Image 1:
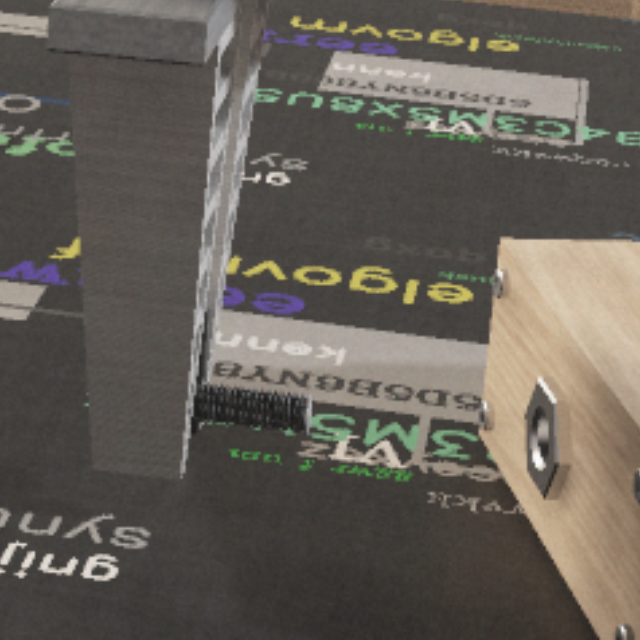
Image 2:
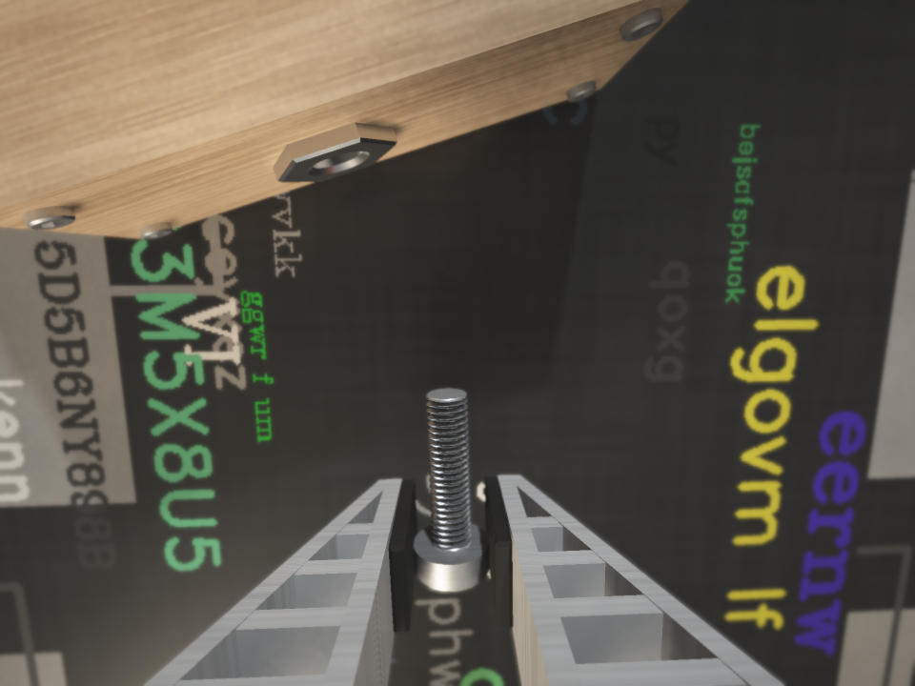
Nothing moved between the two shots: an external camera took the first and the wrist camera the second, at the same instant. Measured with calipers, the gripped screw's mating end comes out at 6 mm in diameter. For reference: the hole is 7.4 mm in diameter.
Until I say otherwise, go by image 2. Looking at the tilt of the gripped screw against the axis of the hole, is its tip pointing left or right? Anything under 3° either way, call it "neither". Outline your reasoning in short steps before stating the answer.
Tip at [446, 393]
20 mm back along its center line: [450, 522]
If it were straight, that would be at [488, 516]
The difference has a component of 37.5 px left
At about 6.73 px/mm, that's 37.5 / 6.73 = 5.6 mm
Its tail end leans asin(5.6 / 20) = 16° that way, so its tip points right
Answer: right
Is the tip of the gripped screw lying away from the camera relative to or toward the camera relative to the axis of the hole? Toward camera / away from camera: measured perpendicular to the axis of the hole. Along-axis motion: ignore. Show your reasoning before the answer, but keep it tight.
Image 2: tip at [446, 393], hole at [338, 164]
Image 1: tip at [310, 414], hole at [539, 437]
Let g be the gap along the axis, d the offset away from image 2's camera, and s the offset to the right in image 2
s ≈ 3.8 mm
In image 2 it looks 32.8 mm out along the axis: 0.97 g + 0.23 d - 0.01 s = 32.8
In image 1 it looks -2.8 mm across the axis (down is positive): 0.88 d + 0.48 s = -2.8
Solving: g = 35.1 mm, d = -5.3 mm
Answer: toward
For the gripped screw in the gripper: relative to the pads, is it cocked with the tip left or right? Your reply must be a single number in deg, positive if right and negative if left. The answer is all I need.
0
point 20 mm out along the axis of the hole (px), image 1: [404, 436]
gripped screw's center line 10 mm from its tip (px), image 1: [239, 406]
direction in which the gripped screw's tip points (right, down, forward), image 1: [0.99, 0.10, -0.14]
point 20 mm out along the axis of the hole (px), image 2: [386, 300]
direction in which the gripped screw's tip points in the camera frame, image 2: [-0.03, -0.98, -0.18]
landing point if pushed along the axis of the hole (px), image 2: [362, 146]
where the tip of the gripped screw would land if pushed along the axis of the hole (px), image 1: [551, 417]
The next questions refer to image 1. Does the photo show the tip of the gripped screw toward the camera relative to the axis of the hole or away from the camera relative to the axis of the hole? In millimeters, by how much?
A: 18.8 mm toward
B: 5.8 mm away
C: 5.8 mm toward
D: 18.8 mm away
C
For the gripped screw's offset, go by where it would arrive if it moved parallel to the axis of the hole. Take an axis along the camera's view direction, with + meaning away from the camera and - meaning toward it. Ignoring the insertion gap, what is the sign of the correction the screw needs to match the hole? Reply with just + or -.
+
